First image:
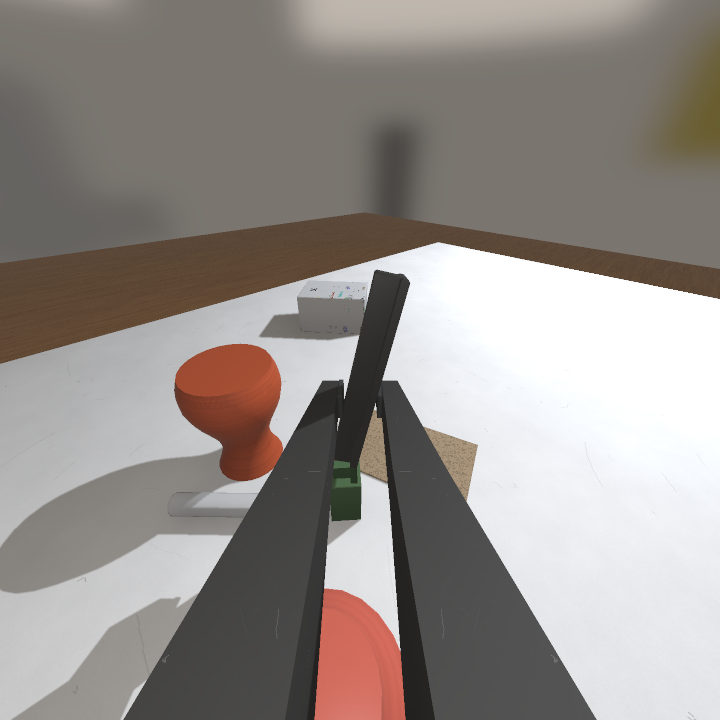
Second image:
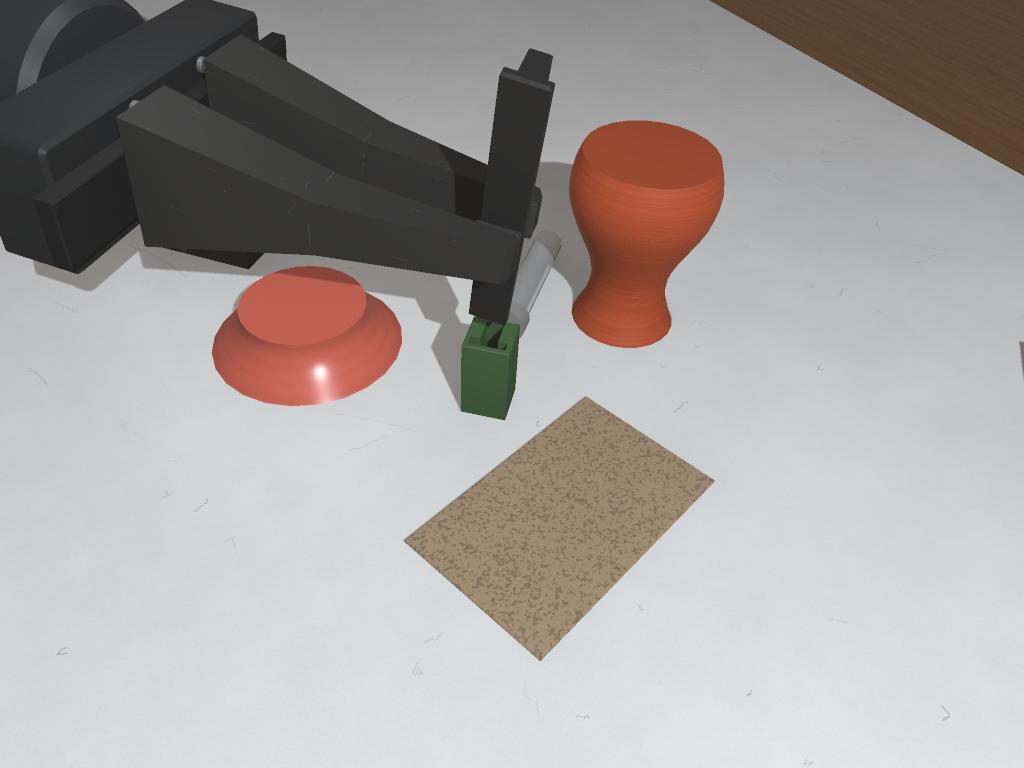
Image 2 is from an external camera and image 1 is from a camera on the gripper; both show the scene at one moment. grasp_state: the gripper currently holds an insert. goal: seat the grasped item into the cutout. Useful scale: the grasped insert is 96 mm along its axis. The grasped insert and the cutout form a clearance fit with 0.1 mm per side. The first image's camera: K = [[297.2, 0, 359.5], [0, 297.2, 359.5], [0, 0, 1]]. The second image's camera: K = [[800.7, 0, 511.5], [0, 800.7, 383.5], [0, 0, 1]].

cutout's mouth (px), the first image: (344, 472)
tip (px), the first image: (344, 458)
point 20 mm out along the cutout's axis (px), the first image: (343, 448)
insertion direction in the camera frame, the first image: [-0.01, 0.83, 0.56]
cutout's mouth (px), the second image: (491, 334)
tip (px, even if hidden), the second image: (492, 307)
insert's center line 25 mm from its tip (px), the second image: (500, 258)
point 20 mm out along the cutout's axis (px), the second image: (493, 289)
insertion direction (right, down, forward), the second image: [-0.05, 0.71, 0.70]
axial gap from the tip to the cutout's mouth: 12.3 mm
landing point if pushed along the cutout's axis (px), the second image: (491, 334)
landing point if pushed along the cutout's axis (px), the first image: (344, 472)

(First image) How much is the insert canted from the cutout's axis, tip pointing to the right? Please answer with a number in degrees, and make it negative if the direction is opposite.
-13

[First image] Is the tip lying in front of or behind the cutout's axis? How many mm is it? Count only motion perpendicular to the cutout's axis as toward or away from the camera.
0.1 mm behind

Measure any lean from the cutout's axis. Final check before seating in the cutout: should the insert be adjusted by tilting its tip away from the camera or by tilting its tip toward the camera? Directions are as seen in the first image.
It should be adjusted by tilting its tip 7° away from the camera.

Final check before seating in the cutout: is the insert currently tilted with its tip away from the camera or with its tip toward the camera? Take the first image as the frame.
It is tilted with its tip 7° toward the camera.

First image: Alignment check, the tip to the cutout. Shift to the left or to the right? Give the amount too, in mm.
0.1 mm right

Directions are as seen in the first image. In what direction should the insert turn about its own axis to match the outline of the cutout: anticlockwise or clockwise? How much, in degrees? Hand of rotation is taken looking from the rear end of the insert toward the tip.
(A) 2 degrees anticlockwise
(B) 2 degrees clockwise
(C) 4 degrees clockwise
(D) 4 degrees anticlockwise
D

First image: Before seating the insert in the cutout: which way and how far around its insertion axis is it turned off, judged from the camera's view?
clockwise 4°
